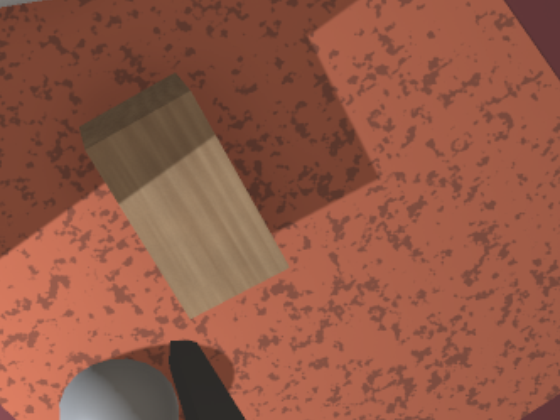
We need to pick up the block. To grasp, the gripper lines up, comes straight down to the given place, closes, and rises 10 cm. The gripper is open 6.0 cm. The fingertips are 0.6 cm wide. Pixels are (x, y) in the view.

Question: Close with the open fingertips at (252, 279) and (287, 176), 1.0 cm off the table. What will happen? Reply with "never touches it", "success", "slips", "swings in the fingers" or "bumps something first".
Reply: slips
